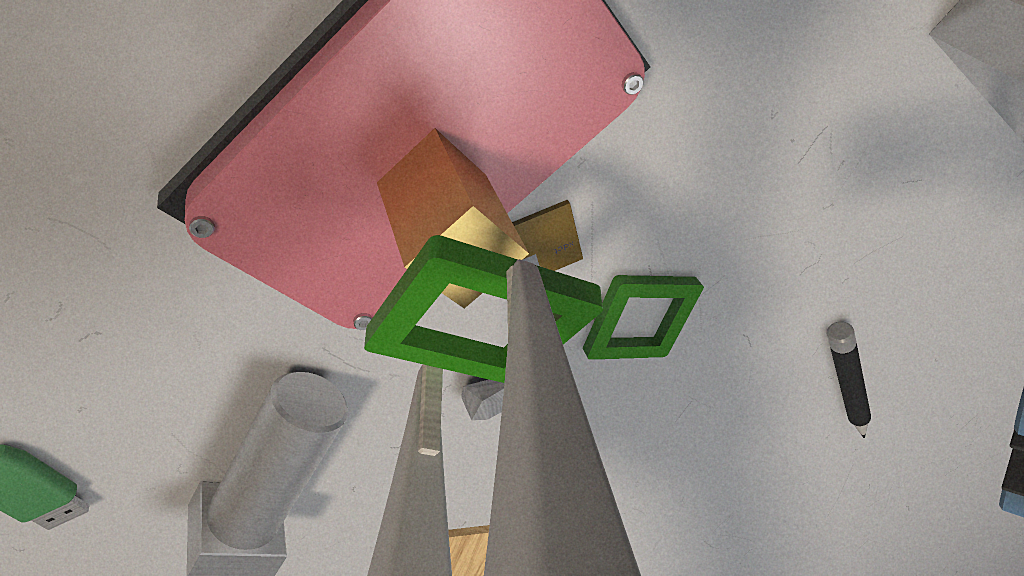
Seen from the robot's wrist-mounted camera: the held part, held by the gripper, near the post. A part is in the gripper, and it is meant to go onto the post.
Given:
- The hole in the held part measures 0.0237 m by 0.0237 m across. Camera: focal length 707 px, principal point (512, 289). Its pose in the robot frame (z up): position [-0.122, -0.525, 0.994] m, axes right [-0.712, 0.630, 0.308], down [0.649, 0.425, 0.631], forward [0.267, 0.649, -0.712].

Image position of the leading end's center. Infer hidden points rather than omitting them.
(479, 307)

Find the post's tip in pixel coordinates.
(468, 260)

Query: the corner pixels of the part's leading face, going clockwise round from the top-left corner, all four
(432, 231), (604, 285), (514, 365), (364, 328)

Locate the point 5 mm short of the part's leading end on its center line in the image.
(479, 329)

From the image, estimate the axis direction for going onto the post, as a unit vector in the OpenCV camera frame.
[-0.31, -0.63, 0.71]

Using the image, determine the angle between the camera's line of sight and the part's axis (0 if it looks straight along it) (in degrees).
57°

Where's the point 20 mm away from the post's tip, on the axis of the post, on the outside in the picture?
(495, 321)

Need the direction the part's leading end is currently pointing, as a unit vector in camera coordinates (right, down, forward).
[-0.02, -0.82, 0.57]

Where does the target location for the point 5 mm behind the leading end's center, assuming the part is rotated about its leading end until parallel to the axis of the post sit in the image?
(486, 324)

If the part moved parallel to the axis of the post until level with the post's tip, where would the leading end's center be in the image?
(460, 262)

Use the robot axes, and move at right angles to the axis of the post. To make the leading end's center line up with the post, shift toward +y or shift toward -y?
+y

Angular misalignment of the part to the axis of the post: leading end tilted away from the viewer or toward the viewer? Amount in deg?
Toward, 10°

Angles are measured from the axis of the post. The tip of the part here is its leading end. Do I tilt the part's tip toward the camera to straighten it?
No.

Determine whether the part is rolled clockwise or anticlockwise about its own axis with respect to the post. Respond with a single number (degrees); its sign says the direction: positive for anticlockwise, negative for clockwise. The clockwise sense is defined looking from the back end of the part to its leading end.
25

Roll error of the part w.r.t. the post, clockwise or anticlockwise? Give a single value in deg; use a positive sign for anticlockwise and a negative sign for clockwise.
25

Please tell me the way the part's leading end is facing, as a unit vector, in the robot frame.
[-0.37, 0.00, -0.93]

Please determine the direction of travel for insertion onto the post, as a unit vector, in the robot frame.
[0.00, 0.00, -1.00]

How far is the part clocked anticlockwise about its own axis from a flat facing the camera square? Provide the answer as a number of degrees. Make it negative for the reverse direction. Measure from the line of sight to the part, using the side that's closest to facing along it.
-26

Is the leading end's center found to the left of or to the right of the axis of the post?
Left

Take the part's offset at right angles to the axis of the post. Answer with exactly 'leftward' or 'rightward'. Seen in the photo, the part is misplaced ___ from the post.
leftward

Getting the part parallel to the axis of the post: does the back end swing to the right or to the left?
Right

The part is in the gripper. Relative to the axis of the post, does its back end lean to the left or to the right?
Left
